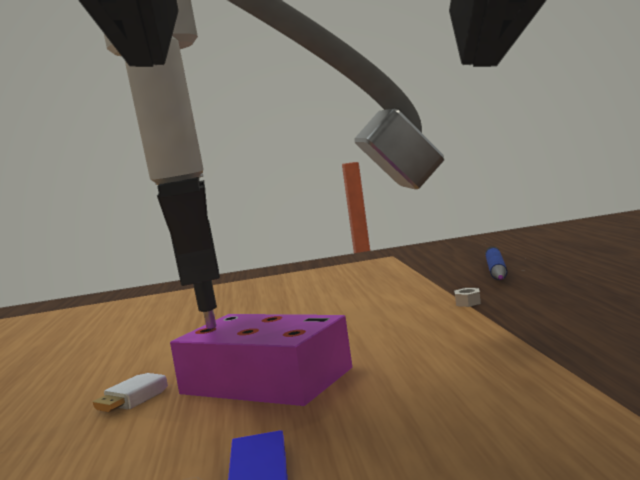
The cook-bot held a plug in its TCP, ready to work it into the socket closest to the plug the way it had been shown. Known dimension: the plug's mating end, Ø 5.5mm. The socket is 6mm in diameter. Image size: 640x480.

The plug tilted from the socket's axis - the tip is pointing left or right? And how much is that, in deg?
right, 2 degrees

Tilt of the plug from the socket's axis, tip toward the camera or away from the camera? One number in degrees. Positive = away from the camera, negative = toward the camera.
2

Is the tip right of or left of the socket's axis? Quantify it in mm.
right, 3.4 mm

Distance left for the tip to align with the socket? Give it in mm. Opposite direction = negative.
3.4

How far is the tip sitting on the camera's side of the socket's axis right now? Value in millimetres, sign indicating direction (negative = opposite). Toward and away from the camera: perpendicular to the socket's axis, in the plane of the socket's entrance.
1.8
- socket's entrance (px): (205, 330)
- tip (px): (211, 328)
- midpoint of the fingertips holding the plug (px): (200, 276)
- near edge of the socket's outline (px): (205, 332)
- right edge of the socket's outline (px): (211, 329)
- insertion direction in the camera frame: [0.14, 0.98, 0.14]
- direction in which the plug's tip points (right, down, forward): [0.16, 0.97, 0.18]
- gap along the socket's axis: 1.1 mm
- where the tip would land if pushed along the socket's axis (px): (212, 330)
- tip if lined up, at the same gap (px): (205, 328)
